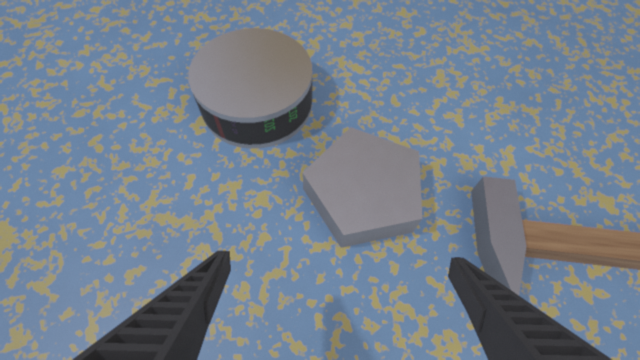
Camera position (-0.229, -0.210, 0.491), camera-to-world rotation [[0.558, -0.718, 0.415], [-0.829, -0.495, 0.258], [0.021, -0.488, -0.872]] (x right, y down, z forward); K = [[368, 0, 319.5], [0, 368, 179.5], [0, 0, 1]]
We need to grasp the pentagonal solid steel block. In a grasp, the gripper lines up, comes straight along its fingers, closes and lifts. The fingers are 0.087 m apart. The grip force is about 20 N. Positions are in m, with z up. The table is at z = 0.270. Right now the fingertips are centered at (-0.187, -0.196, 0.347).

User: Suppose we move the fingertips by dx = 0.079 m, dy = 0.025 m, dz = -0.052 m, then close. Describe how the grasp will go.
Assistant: It slips out as the fingers close.

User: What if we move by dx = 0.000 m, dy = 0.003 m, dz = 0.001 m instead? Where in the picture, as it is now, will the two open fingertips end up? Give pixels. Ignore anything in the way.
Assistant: (224, 255) and (442, 261)

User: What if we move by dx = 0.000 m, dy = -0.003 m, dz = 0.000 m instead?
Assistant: (235, 264) and (455, 270)
